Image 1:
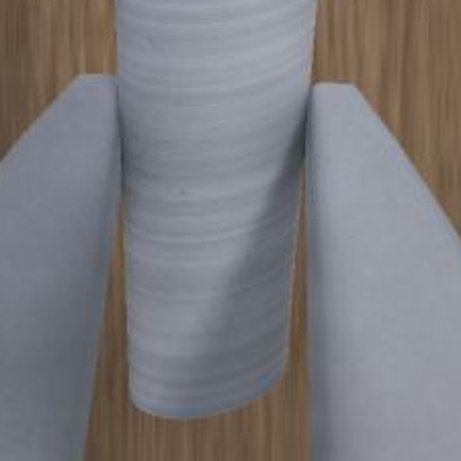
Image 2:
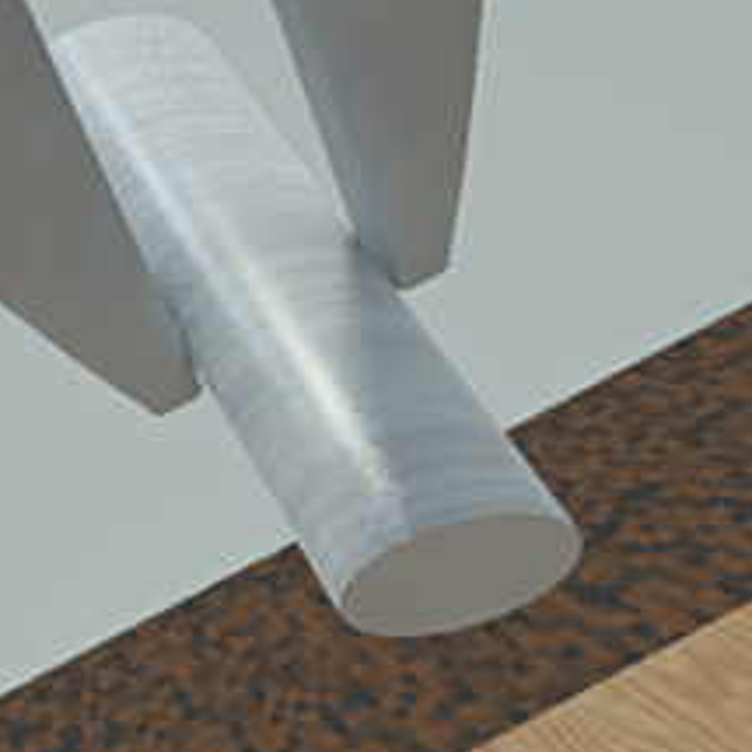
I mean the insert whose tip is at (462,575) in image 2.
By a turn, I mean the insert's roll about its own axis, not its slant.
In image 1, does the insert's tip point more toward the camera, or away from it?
Away
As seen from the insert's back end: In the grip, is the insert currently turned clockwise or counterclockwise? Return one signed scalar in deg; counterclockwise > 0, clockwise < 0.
18.2
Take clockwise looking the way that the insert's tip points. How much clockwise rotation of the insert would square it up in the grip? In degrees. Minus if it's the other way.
18.2
